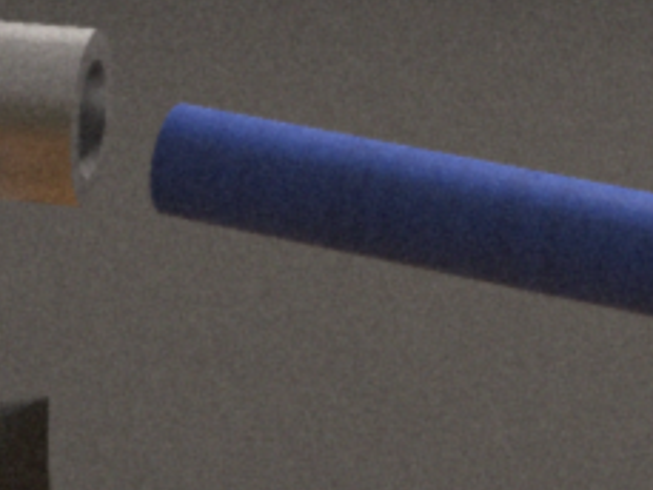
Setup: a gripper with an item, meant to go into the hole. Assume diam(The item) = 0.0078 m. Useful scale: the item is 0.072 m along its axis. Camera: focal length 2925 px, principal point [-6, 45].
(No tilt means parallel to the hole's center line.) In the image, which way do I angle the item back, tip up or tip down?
Tip down
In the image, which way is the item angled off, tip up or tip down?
Tip up
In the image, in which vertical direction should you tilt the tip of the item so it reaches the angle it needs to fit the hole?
Down
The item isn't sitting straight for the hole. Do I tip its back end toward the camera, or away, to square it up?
Away
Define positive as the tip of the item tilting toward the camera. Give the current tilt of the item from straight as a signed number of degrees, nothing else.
-10
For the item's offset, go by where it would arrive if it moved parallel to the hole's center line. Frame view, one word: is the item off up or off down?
down
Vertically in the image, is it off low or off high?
Low
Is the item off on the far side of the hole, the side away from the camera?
No
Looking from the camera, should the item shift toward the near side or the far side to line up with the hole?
Far side
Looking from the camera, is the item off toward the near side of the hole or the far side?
Near side
